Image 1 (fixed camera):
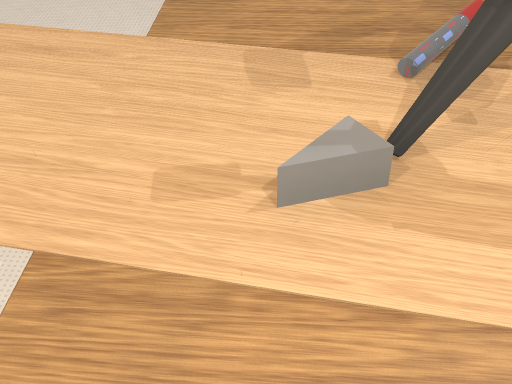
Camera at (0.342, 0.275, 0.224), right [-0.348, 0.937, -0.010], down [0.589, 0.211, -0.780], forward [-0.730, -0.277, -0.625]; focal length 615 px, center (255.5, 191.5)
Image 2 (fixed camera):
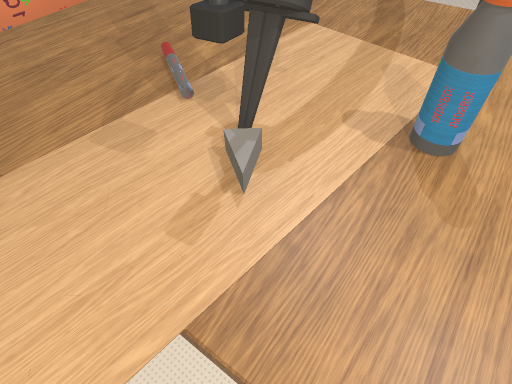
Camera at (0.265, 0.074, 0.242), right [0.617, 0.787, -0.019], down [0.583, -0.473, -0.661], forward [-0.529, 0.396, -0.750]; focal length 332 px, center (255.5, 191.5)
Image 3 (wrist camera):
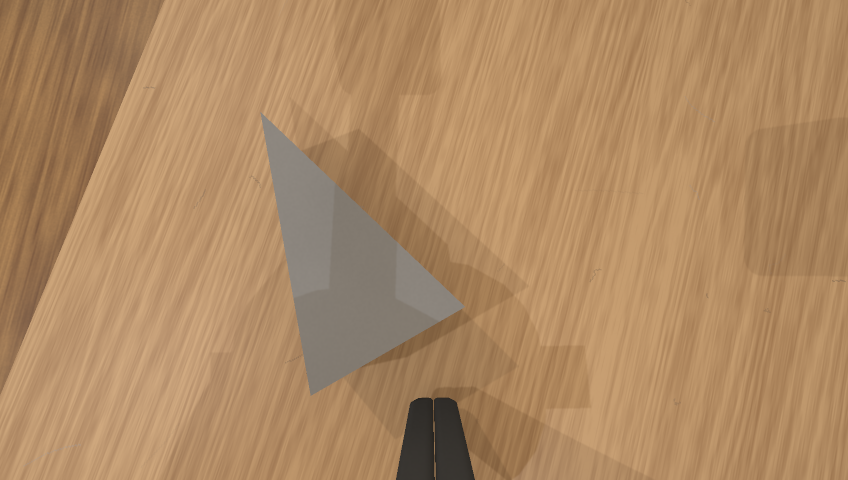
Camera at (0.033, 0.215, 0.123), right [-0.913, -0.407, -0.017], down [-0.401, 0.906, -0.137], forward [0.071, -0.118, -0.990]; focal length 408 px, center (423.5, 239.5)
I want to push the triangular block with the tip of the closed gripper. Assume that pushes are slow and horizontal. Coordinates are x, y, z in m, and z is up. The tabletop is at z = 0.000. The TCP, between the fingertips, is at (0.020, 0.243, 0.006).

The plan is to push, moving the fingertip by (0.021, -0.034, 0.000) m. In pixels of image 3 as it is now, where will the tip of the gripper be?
(413, 264)

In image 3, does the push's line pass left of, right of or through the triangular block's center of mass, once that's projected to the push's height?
Right of it

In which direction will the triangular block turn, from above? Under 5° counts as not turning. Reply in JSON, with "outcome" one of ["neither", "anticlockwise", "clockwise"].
{"outcome": "anticlockwise"}
